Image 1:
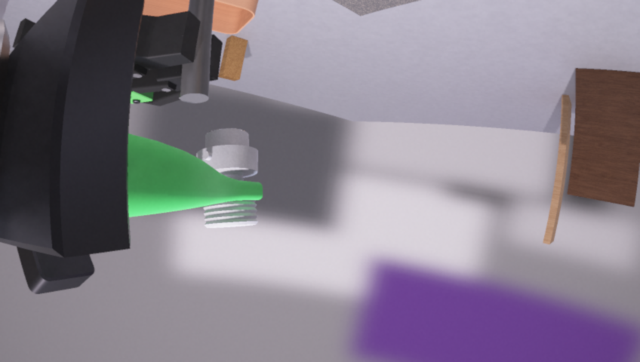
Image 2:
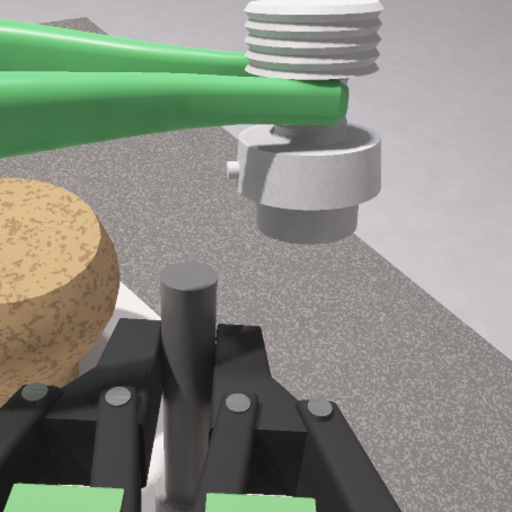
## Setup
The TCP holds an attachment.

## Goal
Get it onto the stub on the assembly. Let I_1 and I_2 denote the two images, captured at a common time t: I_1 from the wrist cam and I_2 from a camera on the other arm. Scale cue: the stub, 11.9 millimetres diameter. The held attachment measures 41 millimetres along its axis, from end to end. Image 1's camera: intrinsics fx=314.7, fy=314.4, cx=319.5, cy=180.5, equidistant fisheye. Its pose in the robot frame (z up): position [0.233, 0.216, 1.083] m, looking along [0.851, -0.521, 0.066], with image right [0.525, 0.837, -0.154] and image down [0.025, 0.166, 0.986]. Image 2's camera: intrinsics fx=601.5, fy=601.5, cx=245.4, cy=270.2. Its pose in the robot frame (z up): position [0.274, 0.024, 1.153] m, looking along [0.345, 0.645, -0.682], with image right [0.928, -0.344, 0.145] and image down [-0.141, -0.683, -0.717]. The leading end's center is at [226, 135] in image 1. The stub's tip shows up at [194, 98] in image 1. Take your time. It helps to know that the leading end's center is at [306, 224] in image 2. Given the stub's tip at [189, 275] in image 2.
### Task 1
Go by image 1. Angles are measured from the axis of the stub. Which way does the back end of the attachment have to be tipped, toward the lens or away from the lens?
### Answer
Away from the lens
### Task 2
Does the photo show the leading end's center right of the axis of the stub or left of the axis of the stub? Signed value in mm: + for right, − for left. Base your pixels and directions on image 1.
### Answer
14
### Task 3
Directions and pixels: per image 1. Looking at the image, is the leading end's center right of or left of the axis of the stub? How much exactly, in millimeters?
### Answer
right, 14 mm
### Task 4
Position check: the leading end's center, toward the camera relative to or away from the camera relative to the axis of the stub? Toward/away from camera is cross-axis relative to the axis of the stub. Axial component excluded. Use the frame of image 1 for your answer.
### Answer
away
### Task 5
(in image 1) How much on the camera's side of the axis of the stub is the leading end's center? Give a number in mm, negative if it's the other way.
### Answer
-19
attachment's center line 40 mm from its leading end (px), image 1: [231, 223]
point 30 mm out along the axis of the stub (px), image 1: [194, 171]
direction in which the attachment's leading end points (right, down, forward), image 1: [-0.10, -0.98, 0.14]
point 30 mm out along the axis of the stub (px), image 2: [189, 132]
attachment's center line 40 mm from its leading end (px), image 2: [313, 10]
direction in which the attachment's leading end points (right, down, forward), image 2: [0.02, 0.89, 0.46]
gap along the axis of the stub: 11 mm
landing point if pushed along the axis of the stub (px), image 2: [301, 273]
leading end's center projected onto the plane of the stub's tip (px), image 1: [226, 111]
